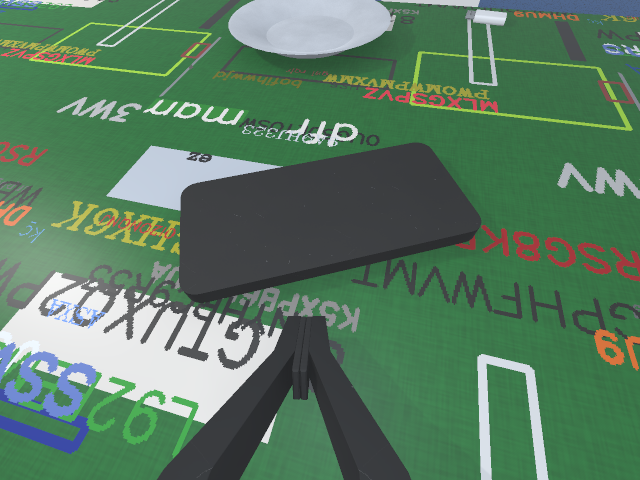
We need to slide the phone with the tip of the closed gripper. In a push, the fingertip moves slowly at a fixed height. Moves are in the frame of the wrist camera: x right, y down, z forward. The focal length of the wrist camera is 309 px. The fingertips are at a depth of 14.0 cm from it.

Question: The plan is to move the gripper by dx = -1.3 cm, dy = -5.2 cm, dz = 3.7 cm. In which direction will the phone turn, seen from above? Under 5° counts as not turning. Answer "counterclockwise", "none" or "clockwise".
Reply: clockwise

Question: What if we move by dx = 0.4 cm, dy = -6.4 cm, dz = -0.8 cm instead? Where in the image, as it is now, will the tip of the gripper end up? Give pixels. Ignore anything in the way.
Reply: (316, 183)

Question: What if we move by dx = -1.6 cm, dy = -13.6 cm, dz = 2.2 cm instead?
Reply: (278, 56)

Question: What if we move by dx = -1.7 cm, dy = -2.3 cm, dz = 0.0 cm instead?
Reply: (268, 277)

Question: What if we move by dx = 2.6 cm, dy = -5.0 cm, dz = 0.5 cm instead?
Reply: (363, 218)

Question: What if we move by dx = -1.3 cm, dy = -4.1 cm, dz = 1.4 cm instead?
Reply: (282, 237)
